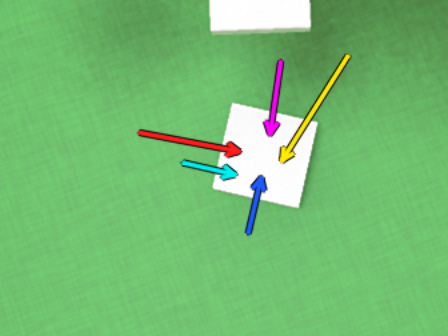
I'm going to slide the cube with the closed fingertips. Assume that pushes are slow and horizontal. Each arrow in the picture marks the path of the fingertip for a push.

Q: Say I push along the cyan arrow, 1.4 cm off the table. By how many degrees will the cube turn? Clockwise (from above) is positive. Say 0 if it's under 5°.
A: -15
